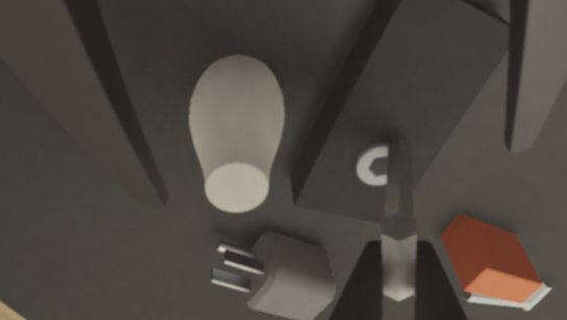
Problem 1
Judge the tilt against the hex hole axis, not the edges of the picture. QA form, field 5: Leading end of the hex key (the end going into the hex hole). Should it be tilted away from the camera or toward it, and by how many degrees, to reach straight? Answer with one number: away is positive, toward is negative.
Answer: -5°
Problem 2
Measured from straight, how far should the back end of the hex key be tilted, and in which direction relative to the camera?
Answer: 5°, away from the camera
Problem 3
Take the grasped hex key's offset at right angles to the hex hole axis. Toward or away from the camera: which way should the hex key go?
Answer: Away from the camera
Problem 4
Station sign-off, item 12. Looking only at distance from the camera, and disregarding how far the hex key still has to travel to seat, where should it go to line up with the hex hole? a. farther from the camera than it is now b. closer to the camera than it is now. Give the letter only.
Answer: a
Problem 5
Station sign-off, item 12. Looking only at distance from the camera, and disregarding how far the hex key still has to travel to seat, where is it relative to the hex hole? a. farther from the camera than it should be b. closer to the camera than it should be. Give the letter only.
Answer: b
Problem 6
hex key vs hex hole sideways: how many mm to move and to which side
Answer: 8.0 mm, left
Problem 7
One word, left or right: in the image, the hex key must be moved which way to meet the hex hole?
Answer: left
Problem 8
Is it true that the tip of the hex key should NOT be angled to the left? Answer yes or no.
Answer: no
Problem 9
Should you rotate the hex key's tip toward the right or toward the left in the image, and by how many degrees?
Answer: Toward the left, 14°
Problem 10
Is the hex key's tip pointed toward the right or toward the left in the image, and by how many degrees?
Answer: Toward the right, 14°
